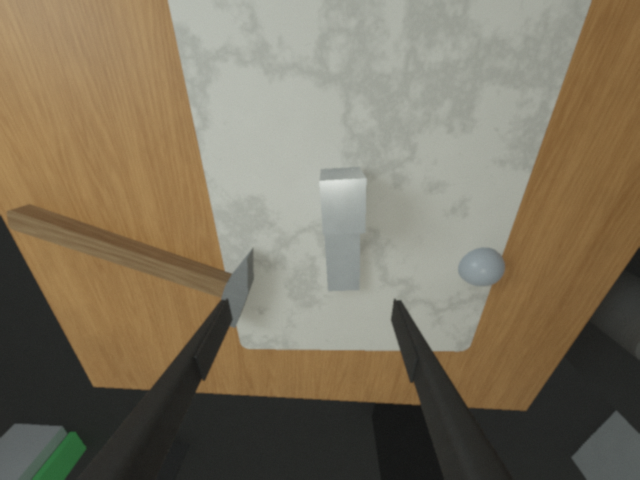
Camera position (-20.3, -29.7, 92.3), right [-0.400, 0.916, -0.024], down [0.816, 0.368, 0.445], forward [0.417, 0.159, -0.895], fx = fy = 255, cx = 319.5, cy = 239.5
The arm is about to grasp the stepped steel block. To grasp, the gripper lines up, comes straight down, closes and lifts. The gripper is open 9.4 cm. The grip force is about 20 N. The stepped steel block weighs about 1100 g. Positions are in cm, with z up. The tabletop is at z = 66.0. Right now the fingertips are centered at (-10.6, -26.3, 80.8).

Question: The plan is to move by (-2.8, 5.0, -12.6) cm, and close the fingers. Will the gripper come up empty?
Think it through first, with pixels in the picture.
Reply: Open fingertips: (327, 221) and (421, 220)
Their height above the table: 2.2 cm
Way in: a finger hits the stepped steel block at (327, 234).
Answer: Yes

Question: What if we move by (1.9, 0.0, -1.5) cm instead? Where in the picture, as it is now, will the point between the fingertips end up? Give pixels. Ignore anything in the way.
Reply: (300, 314)

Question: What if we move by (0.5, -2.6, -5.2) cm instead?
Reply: (280, 255)
